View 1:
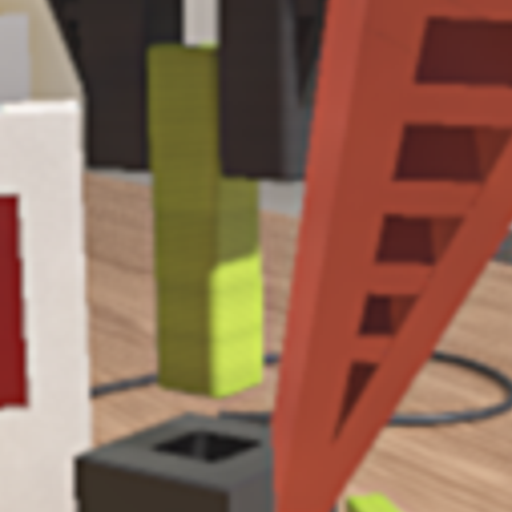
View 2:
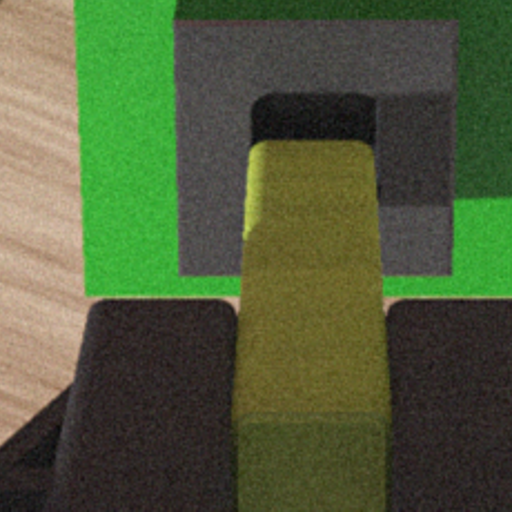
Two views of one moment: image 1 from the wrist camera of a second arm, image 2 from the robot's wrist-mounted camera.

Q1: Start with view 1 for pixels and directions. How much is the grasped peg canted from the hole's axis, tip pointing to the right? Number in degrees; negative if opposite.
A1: 0
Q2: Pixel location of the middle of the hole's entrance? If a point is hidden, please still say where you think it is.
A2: (206, 445)
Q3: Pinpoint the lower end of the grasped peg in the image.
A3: (209, 386)
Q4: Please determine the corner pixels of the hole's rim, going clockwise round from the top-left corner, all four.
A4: (144, 449), (197, 428), (268, 442), (216, 464)
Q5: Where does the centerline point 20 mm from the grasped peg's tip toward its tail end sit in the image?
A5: (206, 189)
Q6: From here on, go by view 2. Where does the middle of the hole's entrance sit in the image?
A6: (315, 153)
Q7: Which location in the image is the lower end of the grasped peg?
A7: (311, 195)
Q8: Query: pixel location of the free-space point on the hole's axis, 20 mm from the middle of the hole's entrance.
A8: (316, 289)
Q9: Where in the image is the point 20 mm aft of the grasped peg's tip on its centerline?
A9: (311, 345)
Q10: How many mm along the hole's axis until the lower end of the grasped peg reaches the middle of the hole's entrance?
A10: 6 mm
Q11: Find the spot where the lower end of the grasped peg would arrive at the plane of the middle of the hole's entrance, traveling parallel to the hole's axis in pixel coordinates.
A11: (311, 157)
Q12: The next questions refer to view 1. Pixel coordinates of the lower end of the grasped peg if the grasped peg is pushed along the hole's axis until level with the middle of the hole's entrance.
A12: (210, 445)
